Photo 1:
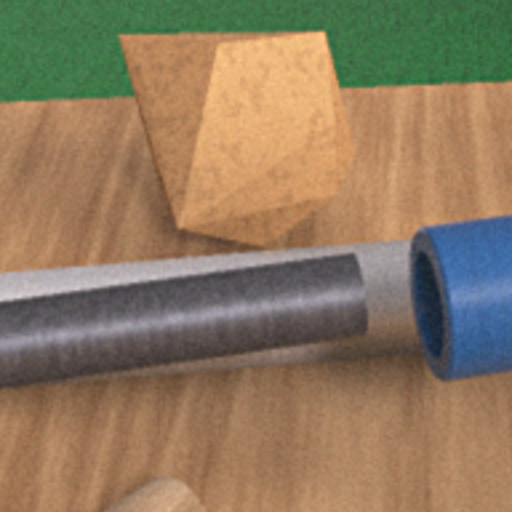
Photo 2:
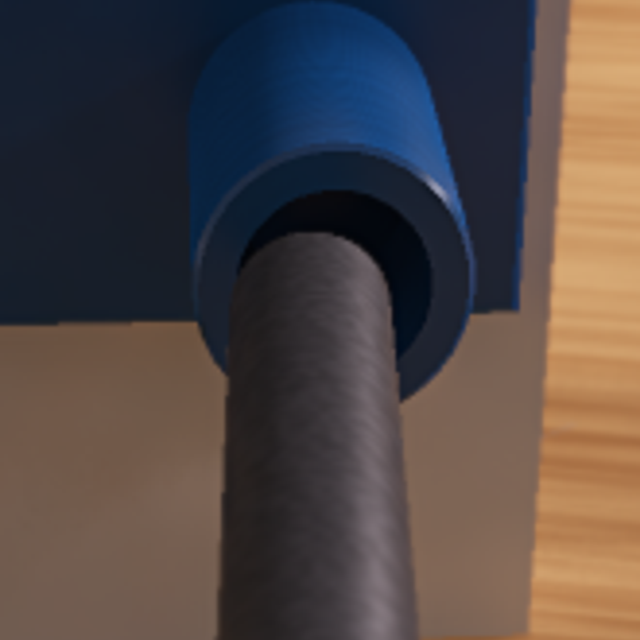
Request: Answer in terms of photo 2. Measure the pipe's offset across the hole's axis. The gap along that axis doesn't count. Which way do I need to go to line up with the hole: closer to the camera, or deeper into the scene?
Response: Deeper into the scene.

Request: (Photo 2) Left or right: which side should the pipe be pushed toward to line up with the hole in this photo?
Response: right

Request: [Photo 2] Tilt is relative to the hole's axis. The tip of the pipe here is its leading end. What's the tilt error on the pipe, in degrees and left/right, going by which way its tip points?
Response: 2° right
